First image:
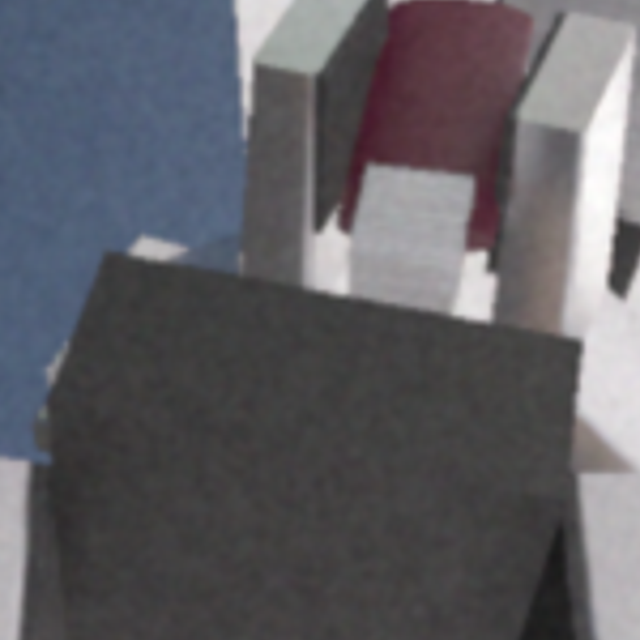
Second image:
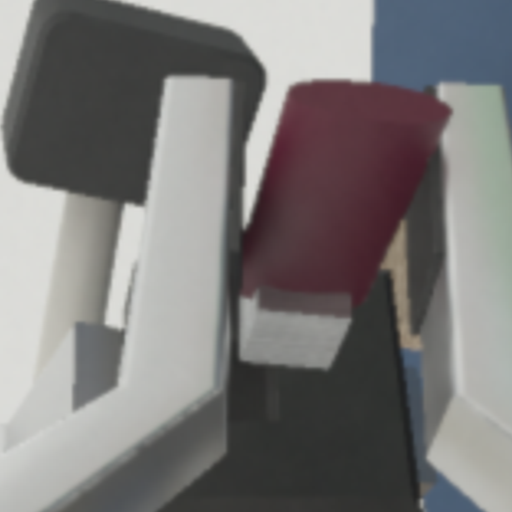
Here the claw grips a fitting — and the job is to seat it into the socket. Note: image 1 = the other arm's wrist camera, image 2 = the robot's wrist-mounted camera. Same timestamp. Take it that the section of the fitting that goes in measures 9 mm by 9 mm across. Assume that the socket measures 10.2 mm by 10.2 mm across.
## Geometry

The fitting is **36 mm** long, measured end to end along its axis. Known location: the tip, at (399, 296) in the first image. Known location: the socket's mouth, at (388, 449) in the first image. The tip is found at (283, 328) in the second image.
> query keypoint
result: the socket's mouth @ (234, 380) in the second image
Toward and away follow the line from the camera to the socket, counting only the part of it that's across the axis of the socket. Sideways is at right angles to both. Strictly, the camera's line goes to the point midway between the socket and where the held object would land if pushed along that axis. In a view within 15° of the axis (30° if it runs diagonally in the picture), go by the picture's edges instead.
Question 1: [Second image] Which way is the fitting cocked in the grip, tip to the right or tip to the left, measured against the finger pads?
left
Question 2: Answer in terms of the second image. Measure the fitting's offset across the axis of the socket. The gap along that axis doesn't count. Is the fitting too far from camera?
No
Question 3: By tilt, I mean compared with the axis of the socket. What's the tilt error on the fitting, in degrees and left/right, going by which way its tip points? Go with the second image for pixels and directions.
3° right
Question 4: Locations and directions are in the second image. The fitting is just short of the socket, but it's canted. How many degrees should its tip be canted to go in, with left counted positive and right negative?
+3°
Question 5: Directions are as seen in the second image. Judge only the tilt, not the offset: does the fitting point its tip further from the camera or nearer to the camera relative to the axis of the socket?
nearer
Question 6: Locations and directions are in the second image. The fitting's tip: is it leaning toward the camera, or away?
toward
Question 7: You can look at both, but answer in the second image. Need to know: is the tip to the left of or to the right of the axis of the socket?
right
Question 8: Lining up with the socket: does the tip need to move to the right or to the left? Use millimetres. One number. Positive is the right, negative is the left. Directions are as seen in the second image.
-2.5
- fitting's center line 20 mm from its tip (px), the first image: (435, 130)
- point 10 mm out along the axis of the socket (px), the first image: (408, 358)
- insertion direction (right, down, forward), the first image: [-0.21, 0.79, -0.58]
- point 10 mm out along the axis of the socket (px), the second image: (249, 345)
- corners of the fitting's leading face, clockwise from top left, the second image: (243, 289), (322, 297), (325, 368), (242, 361)
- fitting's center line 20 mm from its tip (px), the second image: (327, 215)
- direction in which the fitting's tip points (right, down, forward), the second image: [-0.18, 0.60, 0.78]
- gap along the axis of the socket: 18.9 mm
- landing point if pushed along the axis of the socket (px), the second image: (250, 396)
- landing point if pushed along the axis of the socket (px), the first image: (362, 462)
